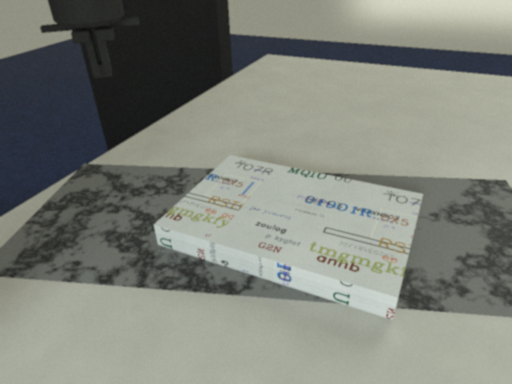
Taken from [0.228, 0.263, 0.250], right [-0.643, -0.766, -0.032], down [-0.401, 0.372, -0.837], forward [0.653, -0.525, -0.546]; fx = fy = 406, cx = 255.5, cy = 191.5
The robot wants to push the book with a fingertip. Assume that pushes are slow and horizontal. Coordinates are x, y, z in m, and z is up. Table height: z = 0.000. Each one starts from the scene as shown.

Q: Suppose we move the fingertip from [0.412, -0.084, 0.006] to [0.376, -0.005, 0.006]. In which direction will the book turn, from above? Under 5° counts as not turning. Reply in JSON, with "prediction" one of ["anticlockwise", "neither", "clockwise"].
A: {"prediction": "clockwise"}

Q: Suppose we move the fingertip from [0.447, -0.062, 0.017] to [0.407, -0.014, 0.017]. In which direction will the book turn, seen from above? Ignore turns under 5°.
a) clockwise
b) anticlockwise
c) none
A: a

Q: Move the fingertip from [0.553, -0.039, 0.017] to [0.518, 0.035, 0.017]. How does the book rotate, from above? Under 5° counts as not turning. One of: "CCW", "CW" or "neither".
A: CCW
